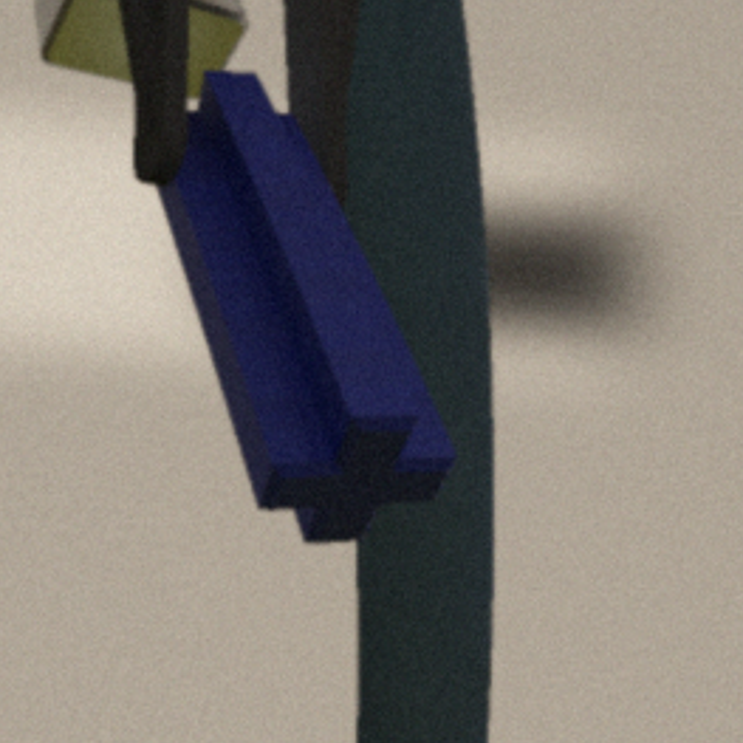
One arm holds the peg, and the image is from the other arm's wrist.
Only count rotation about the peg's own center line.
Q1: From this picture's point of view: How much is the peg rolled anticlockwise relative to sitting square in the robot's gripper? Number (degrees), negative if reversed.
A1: 16
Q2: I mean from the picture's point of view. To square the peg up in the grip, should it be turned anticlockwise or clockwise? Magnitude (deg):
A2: 16° clockwise
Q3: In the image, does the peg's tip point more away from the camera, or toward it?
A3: toward
